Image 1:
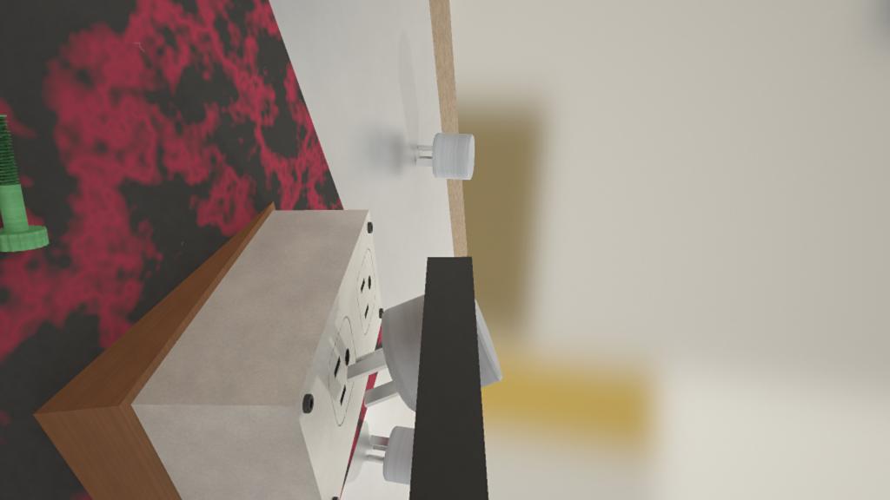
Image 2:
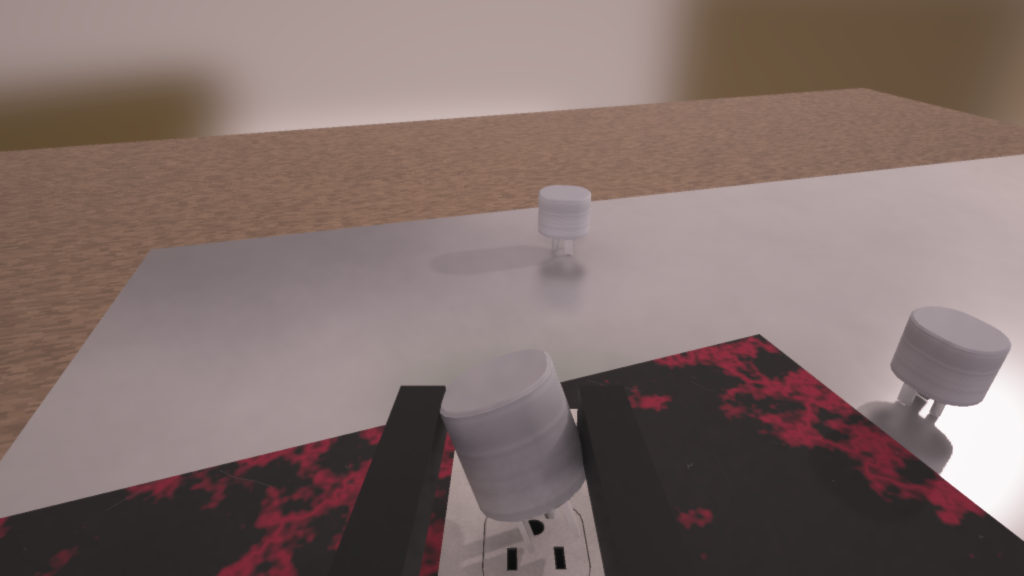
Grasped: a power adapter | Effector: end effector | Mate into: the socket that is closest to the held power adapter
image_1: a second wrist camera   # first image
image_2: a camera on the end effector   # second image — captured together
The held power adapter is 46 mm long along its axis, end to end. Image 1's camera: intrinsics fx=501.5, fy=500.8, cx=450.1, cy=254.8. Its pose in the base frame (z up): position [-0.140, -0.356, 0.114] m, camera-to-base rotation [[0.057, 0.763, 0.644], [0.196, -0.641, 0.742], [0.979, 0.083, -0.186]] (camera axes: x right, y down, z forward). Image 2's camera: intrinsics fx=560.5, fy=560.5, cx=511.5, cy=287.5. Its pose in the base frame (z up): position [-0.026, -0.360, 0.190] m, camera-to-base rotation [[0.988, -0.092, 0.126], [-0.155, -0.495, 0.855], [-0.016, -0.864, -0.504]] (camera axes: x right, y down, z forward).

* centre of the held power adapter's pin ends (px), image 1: (356,376)
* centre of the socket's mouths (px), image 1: (343,369)
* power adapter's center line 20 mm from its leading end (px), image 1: (411,355)
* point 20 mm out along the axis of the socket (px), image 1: (403,369)
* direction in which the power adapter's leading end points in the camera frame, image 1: [-0.92, 0.37, 0.08]
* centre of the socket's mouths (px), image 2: (534,543)
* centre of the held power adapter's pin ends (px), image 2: (553,527)
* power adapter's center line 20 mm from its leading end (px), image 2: (529,464)
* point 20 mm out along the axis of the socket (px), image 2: (534,484)
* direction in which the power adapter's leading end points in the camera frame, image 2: [0.35, 0.92, 0.17]
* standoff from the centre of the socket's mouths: 0.0033 m
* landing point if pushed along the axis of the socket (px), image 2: (553,537)
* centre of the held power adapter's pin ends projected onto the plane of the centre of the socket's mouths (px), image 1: (347,376)

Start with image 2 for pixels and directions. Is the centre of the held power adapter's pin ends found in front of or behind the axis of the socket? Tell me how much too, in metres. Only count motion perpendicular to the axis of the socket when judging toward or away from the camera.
0.0025 m behind

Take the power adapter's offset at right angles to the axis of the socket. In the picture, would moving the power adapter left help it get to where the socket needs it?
Yes

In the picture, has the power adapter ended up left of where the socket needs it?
No

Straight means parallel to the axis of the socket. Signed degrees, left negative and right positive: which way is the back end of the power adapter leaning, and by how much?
-20°

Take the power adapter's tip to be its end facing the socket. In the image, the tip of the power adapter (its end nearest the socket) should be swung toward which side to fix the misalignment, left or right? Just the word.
left

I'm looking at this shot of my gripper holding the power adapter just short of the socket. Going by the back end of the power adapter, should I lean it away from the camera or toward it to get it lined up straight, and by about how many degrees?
Toward the camera, 9°

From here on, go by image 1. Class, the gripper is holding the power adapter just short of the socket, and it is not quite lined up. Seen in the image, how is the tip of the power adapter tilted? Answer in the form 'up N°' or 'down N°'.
down 20°

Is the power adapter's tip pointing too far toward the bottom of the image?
Yes
